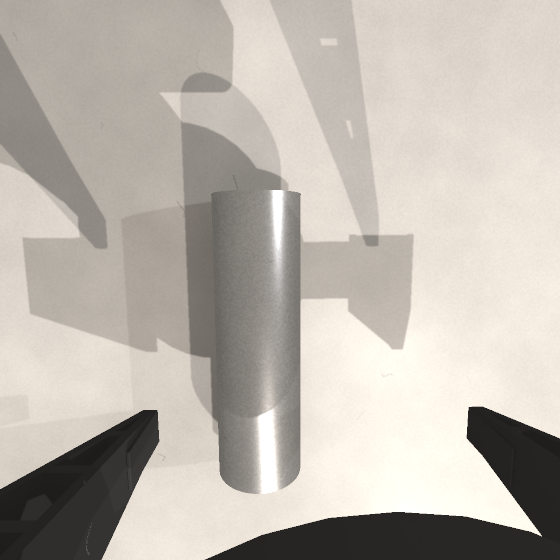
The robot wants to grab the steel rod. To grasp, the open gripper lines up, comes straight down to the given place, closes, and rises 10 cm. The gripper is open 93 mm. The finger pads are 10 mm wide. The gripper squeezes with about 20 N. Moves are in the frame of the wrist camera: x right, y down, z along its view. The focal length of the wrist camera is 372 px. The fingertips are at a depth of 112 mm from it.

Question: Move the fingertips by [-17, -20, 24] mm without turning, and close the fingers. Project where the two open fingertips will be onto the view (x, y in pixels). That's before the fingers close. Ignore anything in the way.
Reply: [132, 346] and [386, 343]

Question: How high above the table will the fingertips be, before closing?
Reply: 14 mm

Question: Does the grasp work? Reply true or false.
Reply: true

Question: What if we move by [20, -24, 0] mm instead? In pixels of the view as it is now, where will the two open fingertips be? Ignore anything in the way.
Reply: [223, 344] and [531, 341]

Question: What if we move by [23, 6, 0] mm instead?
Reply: [236, 447] and [544, 443]
